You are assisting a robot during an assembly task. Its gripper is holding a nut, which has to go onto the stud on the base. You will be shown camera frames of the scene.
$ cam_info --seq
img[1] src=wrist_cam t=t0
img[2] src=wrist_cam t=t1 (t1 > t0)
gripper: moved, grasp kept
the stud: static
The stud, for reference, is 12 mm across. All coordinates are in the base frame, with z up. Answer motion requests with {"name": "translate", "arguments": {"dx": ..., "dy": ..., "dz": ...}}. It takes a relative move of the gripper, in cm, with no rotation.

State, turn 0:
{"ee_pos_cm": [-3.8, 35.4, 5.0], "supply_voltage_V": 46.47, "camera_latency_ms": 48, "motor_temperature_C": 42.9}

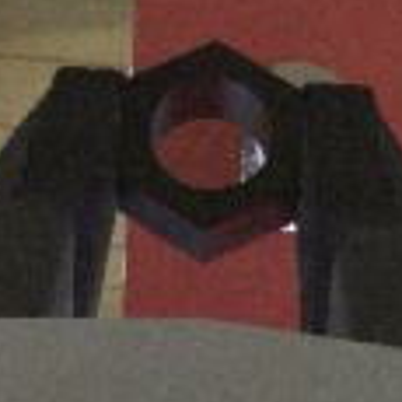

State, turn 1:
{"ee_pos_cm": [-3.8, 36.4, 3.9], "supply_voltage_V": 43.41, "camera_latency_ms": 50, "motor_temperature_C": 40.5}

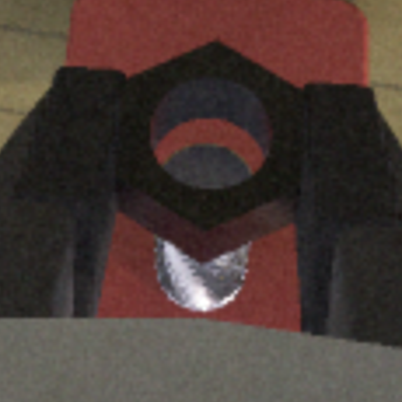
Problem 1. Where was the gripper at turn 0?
[-3.8, 35.4, 5.0]
